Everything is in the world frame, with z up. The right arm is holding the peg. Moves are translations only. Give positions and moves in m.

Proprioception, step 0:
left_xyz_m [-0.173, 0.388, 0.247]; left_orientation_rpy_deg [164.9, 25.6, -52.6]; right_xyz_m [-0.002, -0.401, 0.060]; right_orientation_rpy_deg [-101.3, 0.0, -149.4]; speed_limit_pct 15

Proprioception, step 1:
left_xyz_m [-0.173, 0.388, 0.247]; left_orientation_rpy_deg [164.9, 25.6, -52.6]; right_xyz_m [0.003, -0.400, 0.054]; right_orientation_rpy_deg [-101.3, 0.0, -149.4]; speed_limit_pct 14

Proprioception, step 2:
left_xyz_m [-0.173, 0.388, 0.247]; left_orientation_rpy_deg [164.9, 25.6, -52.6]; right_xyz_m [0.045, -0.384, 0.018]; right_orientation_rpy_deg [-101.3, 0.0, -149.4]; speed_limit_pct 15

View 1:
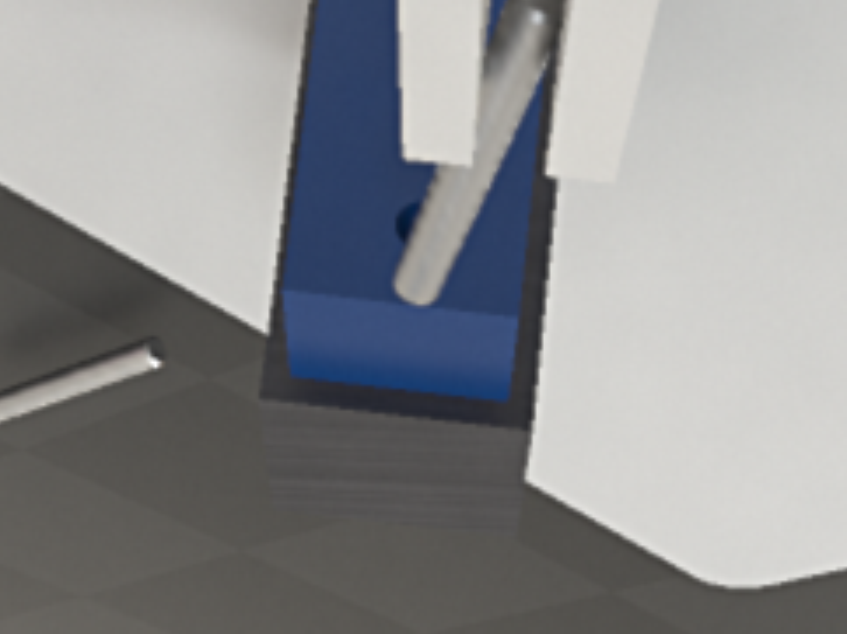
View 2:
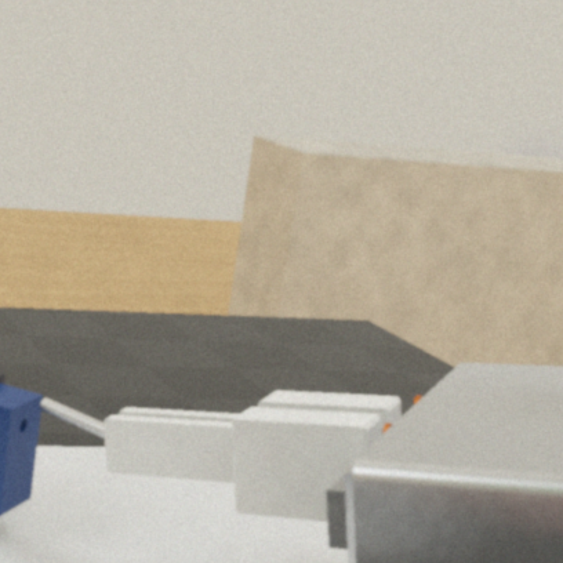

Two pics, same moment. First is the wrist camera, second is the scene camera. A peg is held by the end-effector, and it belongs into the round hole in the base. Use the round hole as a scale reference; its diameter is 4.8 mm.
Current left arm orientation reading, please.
[164.9, 25.6, -52.6]
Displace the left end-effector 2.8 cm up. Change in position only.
[0.000, 0.000, 0.028]
